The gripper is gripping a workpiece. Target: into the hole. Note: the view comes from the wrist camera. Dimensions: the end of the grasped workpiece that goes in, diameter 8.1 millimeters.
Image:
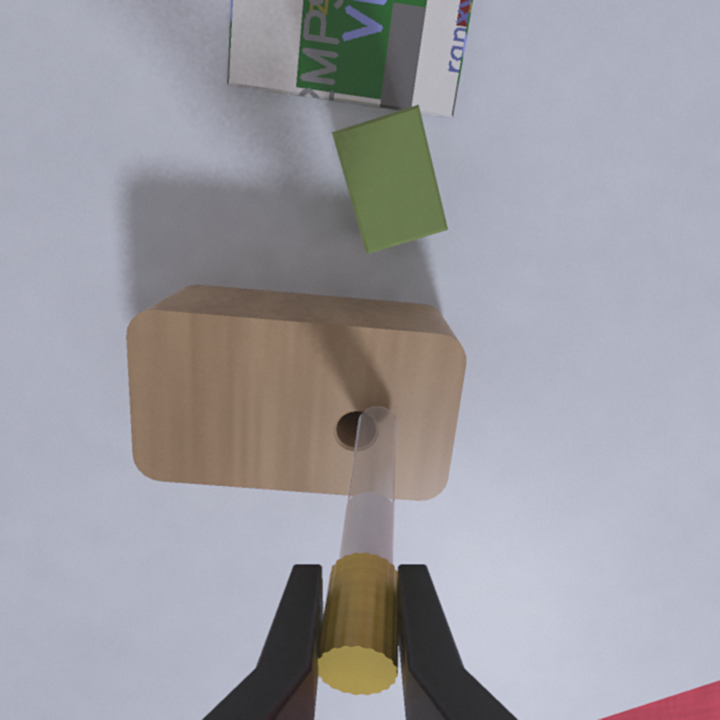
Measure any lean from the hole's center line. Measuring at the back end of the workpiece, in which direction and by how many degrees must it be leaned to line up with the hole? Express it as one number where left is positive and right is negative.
-5°
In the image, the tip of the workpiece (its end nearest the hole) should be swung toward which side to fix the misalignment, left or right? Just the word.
left
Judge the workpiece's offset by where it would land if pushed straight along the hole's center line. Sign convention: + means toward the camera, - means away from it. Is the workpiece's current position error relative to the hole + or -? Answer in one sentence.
The error is +.
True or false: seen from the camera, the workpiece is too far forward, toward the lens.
True
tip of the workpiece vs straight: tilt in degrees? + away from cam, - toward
-10°
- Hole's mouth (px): (356, 430)
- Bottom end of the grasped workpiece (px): (377, 420)
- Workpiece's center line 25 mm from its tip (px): (370, 506)
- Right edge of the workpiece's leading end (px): (395, 421)
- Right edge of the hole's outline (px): (376, 430)
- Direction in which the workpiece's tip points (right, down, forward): [0.08, -0.48, 0.88]
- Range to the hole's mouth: 11.5 cm
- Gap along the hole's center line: 2.6 mm
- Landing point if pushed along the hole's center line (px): (377, 415)
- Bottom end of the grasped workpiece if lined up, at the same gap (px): (356, 436)
